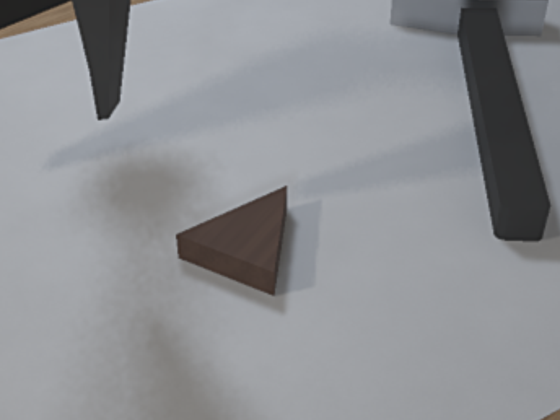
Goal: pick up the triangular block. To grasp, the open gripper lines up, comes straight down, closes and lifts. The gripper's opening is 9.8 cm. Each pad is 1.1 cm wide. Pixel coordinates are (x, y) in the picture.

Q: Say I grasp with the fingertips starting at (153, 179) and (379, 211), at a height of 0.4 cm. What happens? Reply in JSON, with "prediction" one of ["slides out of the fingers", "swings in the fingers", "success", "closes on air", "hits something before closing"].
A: {"prediction": "success"}
